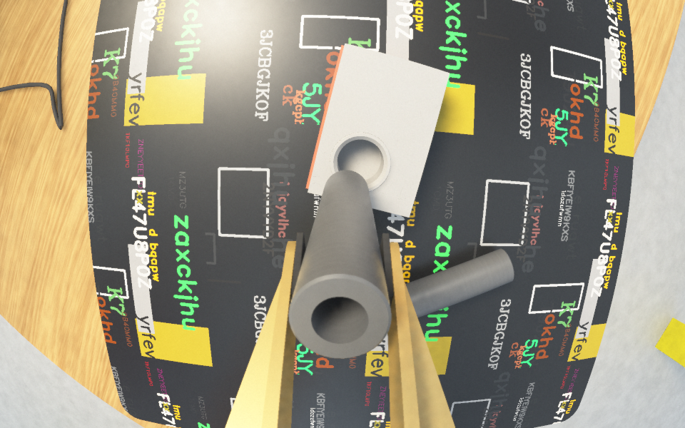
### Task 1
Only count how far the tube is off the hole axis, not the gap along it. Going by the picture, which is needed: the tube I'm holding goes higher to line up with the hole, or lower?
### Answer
higher

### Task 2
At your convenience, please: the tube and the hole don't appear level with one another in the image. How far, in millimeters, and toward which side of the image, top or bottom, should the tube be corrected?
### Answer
Toward the top, 14.2 mm

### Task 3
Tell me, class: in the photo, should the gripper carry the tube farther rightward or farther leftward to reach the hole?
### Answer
It should carry it farther rightward.

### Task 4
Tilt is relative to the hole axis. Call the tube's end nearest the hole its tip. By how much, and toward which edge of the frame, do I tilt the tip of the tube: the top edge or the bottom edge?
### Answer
2.3° toward the bottom edge
